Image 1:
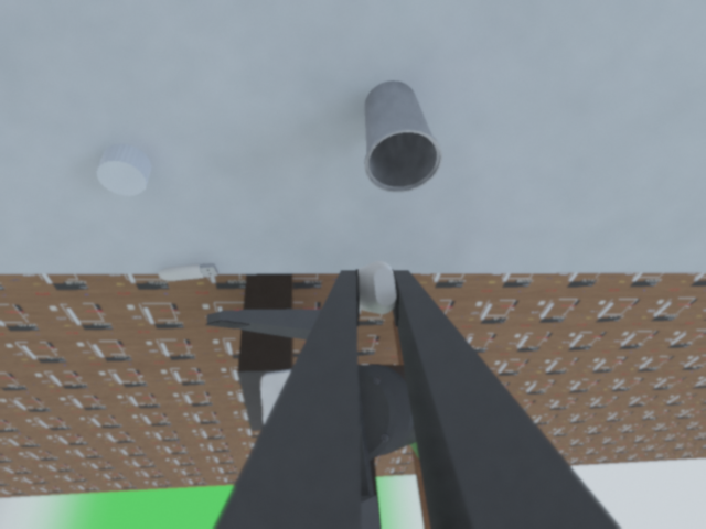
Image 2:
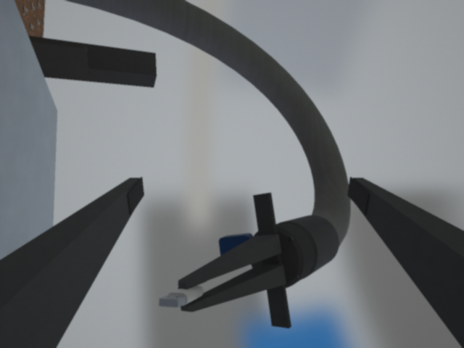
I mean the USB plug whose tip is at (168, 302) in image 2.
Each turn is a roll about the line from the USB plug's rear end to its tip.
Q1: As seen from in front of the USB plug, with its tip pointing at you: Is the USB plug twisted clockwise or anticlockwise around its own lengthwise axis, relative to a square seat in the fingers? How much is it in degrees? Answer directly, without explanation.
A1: clockwise, 6 degrees
